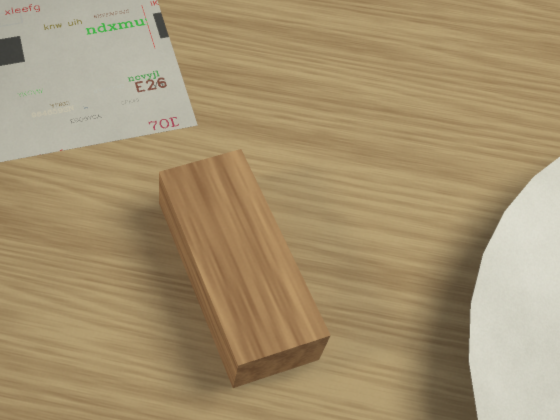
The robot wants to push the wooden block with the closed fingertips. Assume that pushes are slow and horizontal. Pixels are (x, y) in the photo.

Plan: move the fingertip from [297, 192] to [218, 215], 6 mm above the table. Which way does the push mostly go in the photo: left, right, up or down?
left

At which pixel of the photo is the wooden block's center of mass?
[237, 263]

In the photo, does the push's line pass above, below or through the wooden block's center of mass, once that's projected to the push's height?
Above it

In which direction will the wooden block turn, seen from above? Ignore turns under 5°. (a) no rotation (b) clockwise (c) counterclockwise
c
